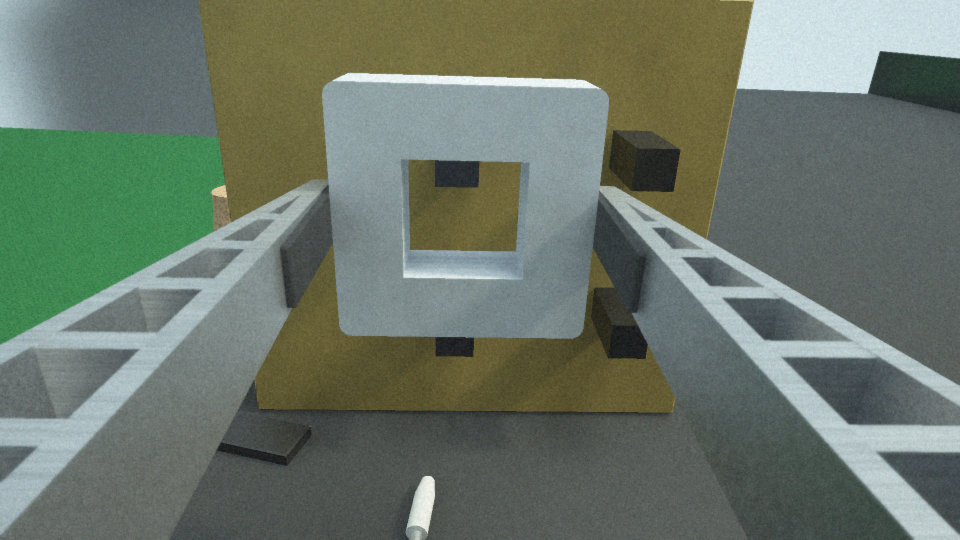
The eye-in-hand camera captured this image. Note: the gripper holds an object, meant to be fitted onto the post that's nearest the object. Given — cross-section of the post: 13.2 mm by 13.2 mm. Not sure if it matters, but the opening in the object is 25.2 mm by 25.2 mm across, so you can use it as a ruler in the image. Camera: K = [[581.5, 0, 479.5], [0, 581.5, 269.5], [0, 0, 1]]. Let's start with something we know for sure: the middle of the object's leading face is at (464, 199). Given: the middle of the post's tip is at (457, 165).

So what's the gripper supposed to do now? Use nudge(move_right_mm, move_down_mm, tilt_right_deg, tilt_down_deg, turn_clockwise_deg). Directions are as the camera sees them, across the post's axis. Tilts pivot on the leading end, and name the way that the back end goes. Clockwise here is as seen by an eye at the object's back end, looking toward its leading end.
nudge(-2.1, 2.7, 0, 0, 0)
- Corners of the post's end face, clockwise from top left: (435, 143), (479, 144), (478, 187), (435, 186)
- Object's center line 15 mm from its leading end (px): (464, 220)
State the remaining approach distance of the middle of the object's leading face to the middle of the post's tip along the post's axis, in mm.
Unclear from nearly end-on: probably 30 to 49 mm. A side view would help.
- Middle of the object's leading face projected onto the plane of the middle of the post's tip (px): (464, 156)
